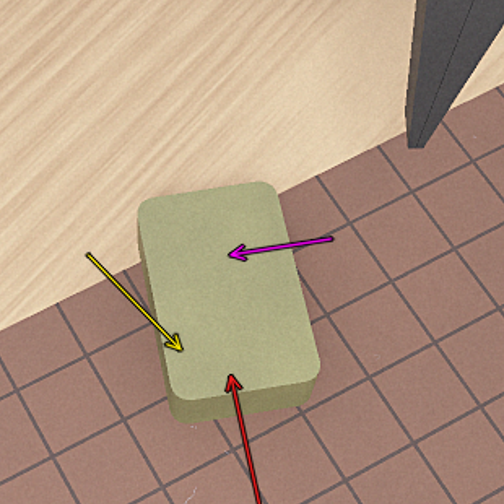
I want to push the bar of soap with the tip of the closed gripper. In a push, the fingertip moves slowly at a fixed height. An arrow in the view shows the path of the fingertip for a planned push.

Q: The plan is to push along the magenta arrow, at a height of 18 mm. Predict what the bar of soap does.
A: It slides, and turns counterclockwise by about 15° (seen from above).
